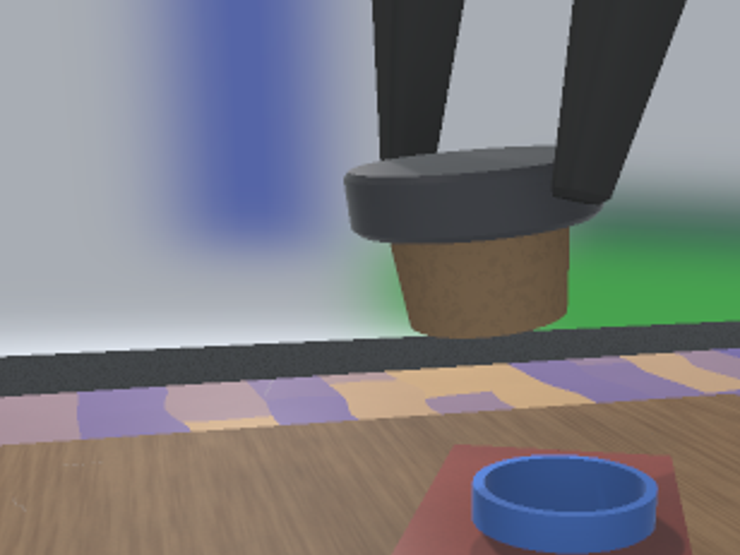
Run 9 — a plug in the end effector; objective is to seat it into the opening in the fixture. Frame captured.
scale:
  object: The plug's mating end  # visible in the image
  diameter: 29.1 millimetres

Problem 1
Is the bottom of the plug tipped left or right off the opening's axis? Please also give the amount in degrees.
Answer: Right, 7 degrees
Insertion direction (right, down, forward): [-0.04, 0.97, 0.25]
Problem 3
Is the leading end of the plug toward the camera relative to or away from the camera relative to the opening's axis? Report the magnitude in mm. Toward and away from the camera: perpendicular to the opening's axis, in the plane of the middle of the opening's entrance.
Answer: Toward, 3 mm
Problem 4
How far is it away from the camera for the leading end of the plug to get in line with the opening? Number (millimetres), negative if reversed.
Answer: +3
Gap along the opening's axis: 30 mm
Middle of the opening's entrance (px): (565, 482)
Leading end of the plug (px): (489, 315)
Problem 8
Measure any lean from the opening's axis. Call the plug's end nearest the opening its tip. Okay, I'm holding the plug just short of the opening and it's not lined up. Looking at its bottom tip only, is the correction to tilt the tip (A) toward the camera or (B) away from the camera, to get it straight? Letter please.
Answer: A
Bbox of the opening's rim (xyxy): [483, 457, 646, 512]
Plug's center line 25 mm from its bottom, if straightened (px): (492, 162)
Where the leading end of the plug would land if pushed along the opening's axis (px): (485, 485)
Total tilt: 9 degrees
